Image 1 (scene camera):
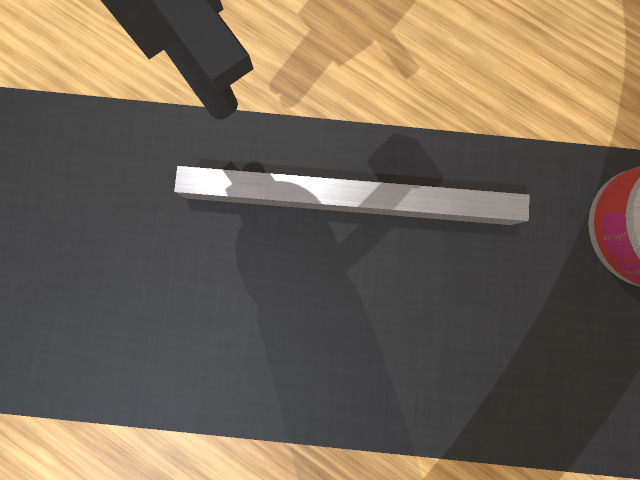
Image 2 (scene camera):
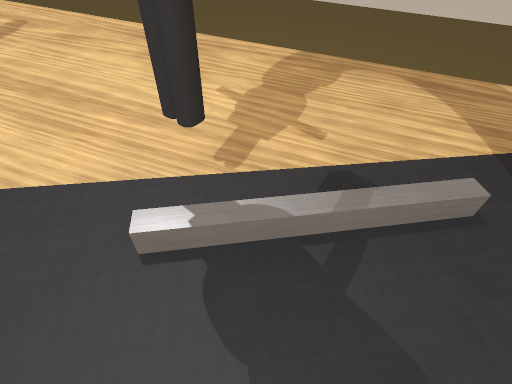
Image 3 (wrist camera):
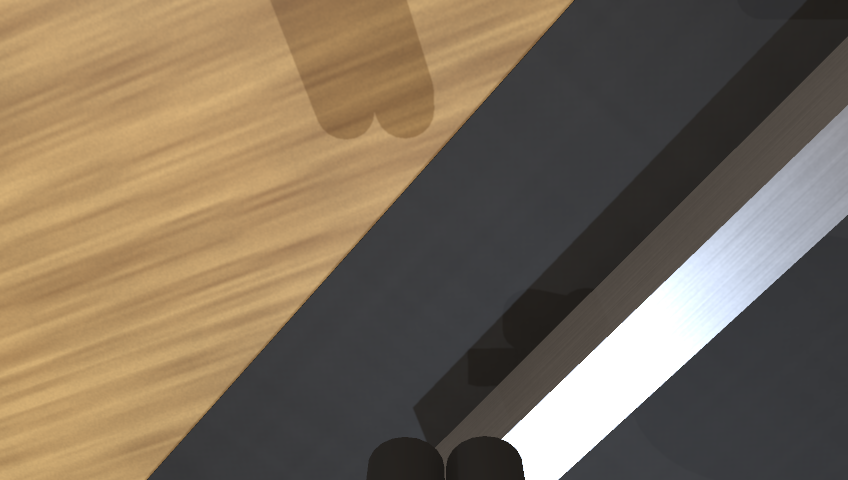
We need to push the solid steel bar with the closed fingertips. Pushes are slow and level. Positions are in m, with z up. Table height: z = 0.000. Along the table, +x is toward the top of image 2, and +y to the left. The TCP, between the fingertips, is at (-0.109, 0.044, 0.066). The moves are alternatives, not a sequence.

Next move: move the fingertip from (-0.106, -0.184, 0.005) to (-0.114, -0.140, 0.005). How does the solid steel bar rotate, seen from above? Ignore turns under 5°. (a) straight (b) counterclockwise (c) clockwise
a

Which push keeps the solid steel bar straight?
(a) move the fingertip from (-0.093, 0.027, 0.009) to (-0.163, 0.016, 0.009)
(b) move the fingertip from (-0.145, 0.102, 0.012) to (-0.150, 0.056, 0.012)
(b)

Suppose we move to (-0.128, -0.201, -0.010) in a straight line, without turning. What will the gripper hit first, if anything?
The solid steel bar

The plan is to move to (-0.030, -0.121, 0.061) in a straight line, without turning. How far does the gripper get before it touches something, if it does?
All the way

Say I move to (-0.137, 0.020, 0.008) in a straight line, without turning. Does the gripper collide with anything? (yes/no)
yes

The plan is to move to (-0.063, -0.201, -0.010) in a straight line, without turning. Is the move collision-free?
No
